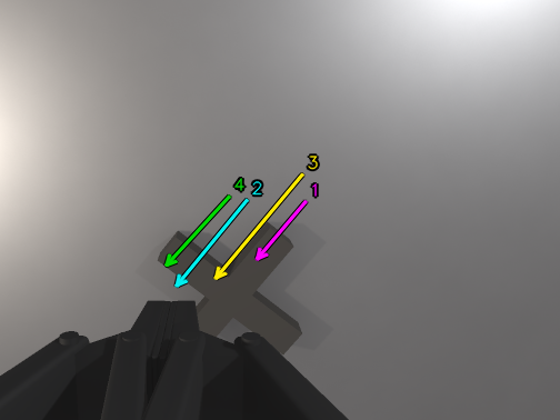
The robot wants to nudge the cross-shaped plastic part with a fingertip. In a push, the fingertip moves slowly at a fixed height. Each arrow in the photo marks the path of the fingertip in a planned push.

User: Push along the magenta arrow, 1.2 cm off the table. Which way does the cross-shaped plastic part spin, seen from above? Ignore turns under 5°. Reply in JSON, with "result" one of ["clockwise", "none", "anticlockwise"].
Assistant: {"result": "none"}
